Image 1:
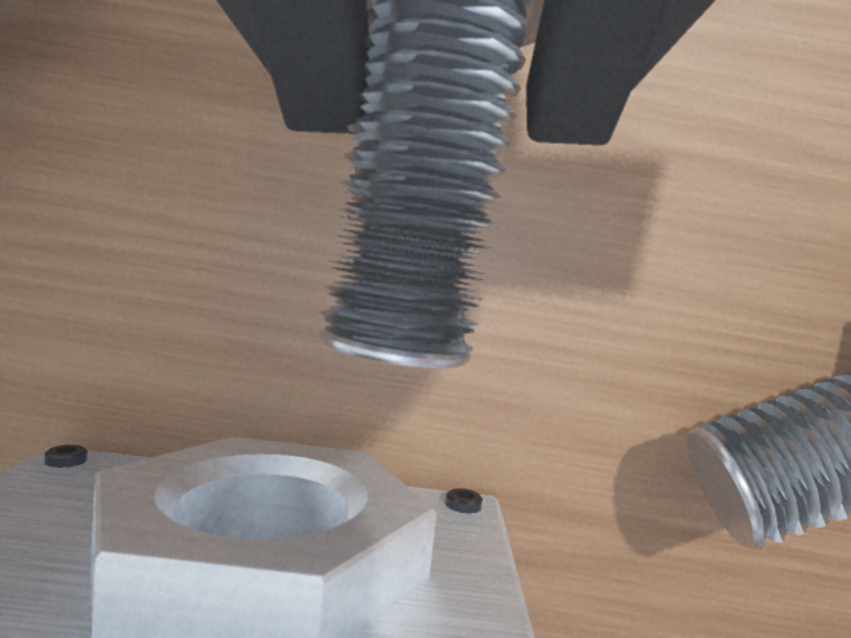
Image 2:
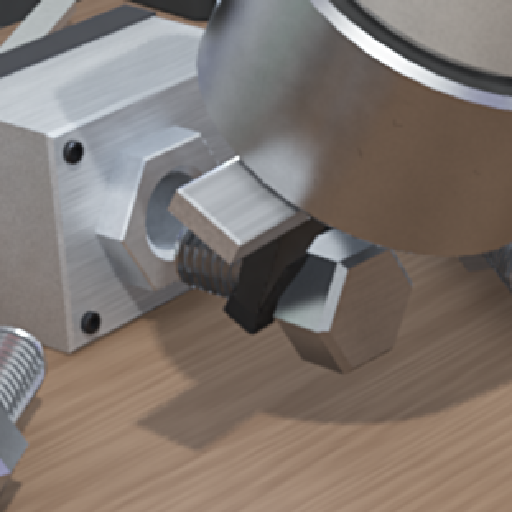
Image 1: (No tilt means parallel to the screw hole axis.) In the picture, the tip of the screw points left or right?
left
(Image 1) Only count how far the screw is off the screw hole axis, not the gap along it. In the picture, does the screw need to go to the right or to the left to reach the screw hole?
It needs to go to the left.
